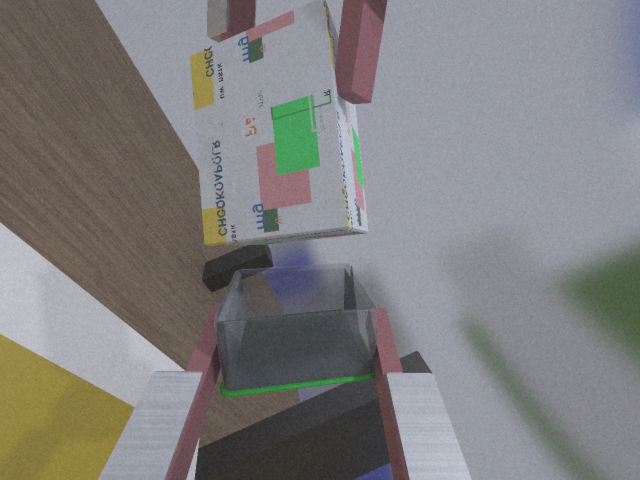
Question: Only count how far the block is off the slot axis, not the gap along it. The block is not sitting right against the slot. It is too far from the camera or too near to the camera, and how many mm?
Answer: Too near to the camera, by 4.2 mm.
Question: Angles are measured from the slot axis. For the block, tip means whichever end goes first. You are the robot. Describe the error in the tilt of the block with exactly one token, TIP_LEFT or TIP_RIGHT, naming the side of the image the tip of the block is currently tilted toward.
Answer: TIP_RIGHT
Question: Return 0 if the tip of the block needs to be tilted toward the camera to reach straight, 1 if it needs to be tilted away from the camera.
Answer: 1
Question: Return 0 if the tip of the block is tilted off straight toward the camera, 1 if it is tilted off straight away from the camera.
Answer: 0
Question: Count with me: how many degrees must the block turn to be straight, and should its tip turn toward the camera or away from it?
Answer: 19 degrees, away from the camera.
